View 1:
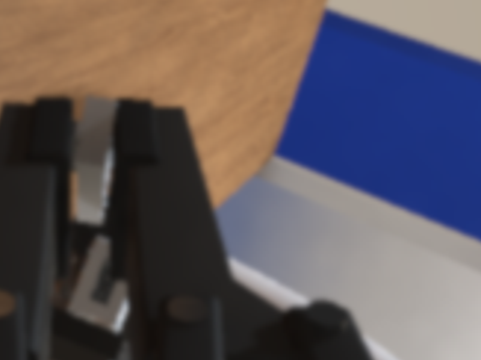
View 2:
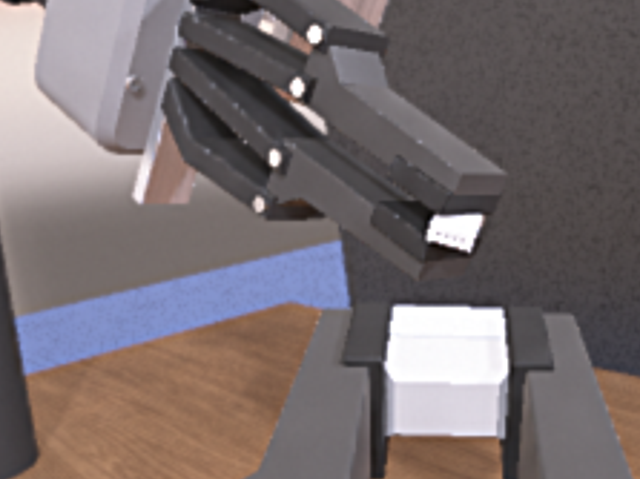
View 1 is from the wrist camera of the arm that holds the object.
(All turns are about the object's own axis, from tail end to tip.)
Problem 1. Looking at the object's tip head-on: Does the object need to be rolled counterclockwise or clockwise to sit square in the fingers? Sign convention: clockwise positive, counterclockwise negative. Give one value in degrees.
+7
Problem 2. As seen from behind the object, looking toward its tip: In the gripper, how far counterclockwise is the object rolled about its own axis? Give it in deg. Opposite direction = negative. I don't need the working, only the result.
-7
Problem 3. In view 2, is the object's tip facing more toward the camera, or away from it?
Toward
